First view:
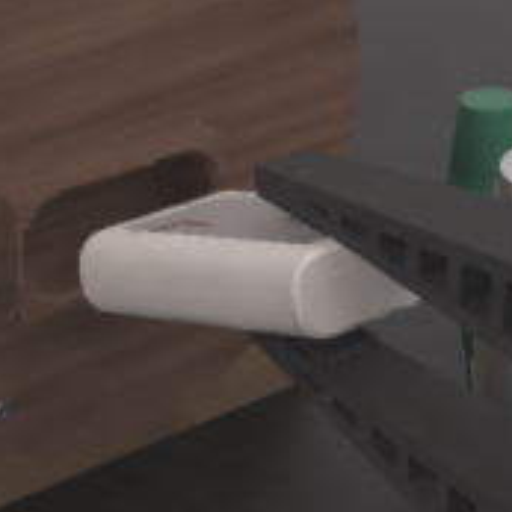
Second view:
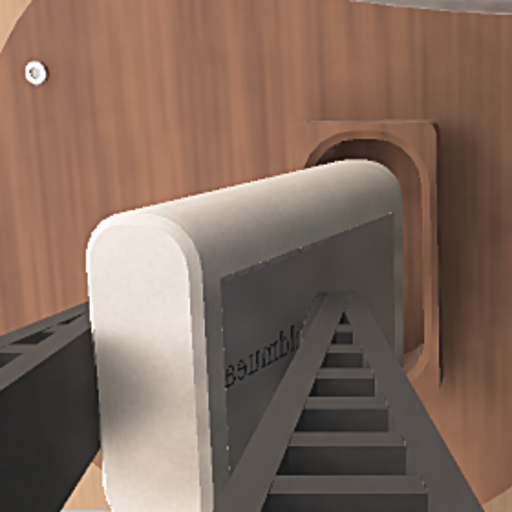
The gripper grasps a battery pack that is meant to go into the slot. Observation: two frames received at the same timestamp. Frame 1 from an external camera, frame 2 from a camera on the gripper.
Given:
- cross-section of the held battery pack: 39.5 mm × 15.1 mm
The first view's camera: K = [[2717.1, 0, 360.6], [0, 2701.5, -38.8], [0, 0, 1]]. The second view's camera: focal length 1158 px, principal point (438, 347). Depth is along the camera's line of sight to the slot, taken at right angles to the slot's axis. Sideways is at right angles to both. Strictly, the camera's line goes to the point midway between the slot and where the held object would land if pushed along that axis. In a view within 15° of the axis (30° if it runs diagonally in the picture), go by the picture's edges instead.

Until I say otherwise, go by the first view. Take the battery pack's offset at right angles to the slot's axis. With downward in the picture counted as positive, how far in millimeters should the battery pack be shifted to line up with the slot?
-0.7 mm

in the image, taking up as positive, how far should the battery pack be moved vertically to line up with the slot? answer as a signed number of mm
+0.7 mm

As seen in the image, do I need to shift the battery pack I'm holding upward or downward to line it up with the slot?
upward

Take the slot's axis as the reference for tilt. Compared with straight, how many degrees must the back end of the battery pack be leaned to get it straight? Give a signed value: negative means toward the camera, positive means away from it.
+10°

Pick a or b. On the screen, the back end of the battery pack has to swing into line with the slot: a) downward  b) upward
a
